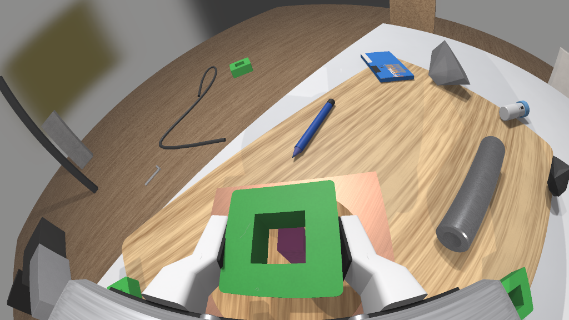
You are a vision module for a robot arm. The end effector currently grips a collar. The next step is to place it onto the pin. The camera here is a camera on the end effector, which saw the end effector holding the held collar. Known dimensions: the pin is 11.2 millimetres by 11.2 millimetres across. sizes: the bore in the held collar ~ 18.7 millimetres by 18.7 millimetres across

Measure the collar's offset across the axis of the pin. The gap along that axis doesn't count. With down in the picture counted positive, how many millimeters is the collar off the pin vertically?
5 mm
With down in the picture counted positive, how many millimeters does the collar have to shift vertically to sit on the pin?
-5 mm
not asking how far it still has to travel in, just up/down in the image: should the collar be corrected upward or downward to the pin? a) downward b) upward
b
